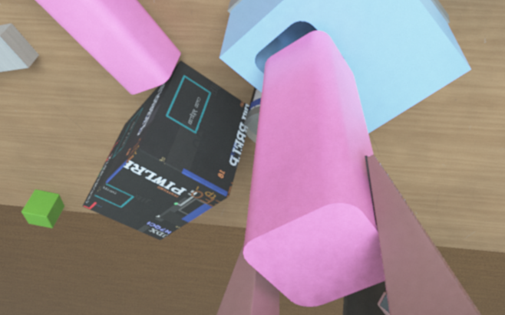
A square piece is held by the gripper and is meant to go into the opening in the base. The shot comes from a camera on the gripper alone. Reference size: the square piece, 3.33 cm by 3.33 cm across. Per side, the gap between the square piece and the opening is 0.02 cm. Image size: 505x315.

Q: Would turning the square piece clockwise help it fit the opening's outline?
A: No.

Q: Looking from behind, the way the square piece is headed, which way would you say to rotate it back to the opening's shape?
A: Counterclockwise.

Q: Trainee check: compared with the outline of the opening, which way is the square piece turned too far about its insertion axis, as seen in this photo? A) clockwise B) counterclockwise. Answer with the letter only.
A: A

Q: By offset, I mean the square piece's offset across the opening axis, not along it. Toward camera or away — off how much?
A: 2.1 mm away from the camera.

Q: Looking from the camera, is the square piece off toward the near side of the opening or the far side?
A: Far side

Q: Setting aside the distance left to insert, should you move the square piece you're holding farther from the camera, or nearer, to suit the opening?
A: Nearer

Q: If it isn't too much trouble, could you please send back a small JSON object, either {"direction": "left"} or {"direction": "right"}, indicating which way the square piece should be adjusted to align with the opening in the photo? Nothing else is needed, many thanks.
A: {"direction": "left"}

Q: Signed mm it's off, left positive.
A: -4.5 mm

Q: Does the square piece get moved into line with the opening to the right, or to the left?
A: left

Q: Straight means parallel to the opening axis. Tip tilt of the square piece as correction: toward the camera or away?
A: As correction, the tip should be tilted 7.3° toward the camera.

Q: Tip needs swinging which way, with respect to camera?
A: Toward the camera.
